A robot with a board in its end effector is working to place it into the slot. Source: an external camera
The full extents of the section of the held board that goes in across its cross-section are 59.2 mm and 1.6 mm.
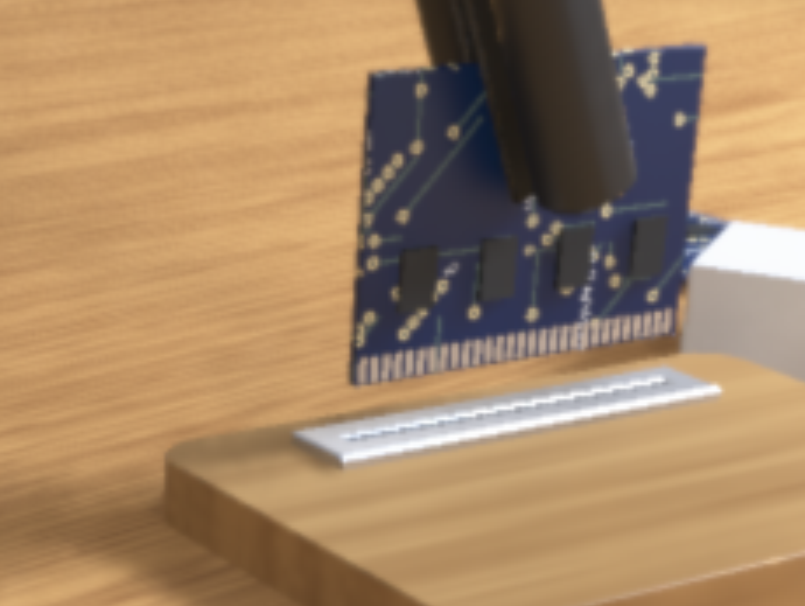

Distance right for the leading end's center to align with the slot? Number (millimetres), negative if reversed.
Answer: 0.1
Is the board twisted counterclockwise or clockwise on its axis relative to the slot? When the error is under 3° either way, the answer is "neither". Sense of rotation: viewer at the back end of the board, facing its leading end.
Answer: neither
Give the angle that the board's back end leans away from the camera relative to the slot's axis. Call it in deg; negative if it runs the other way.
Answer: 0.0
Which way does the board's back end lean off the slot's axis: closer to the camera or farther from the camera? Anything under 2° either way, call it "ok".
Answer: ok
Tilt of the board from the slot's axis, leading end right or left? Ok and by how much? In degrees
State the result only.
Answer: Left, 0.1°
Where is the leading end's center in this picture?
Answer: (518, 358)
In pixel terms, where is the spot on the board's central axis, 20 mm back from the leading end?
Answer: (530, 221)
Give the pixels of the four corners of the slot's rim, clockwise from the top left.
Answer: (346, 436), (660, 379), (669, 383), (355, 440)
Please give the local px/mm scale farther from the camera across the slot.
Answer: 2.1
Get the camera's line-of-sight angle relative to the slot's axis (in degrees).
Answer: 72.1°
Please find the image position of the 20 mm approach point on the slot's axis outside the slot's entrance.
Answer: (526, 273)
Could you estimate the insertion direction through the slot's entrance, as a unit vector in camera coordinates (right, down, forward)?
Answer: [-0.05, 0.93, 0.36]
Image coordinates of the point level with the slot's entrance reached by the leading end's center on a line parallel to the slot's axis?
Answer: (513, 408)
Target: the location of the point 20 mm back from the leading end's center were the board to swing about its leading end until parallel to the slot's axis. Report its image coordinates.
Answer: (530, 221)
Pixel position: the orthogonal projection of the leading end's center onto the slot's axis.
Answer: (518, 358)
